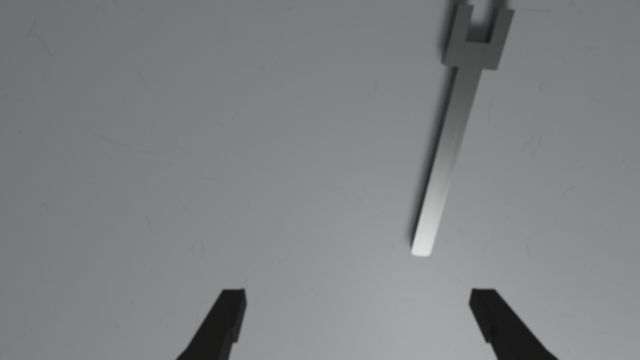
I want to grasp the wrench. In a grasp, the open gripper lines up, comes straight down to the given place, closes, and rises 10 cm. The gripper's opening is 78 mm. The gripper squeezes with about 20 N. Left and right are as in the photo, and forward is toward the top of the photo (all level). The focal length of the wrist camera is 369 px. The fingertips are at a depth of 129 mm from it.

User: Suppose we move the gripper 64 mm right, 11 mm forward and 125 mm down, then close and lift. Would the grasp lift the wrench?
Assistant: Yes.

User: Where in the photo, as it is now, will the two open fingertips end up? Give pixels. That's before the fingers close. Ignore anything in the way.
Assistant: (383, 139) and (506, 138)
